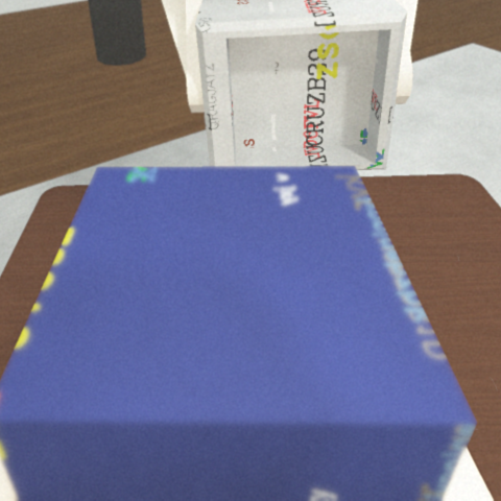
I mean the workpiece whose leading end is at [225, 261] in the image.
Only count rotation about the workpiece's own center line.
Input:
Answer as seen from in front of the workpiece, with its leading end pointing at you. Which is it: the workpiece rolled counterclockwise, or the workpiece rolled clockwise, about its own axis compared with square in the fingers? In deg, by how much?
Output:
0°
